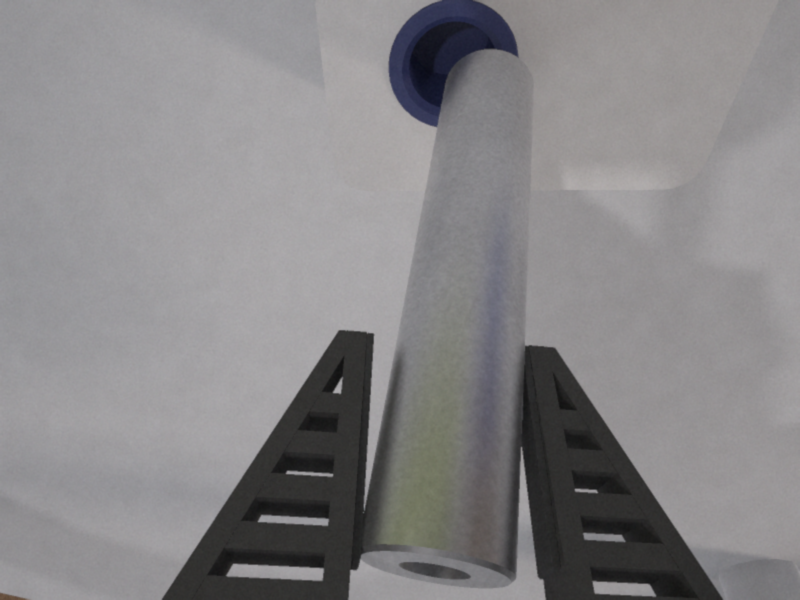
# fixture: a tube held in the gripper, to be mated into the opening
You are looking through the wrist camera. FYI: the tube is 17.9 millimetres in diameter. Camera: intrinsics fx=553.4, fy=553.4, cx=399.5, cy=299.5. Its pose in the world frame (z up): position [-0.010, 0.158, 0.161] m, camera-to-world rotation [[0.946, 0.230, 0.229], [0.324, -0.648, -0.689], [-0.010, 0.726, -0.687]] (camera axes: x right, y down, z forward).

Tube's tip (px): (488, 90)
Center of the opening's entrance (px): (453, 70)
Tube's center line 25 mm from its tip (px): (479, 174)
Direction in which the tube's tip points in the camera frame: [0.16, -0.81, 0.57]

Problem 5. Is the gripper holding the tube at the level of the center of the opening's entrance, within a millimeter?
No
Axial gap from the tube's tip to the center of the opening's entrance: 8.0 mm
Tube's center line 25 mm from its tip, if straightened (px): (503, 158)

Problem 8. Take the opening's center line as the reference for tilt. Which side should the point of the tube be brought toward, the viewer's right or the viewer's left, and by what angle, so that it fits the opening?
The viewer's left, 10°

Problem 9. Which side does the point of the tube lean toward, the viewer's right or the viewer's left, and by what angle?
The viewer's right, 10°

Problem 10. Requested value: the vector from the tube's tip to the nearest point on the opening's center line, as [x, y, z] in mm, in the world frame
[-6.7, -1.7, 0.0]

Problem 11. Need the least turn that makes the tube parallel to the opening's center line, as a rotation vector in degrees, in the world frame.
[-11, 5, 0]

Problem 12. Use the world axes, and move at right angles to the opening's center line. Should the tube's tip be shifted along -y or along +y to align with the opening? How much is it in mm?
1.7 mm -y

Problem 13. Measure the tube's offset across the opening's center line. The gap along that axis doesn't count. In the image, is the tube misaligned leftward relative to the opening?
No

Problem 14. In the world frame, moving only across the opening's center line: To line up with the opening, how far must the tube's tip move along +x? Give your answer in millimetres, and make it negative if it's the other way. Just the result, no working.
-6.7

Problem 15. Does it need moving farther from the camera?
No.

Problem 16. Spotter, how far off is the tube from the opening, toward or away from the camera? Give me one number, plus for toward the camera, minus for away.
-2.3 mm

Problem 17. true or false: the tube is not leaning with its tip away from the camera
true

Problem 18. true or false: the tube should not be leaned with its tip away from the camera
false
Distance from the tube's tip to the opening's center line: 6.9 mm
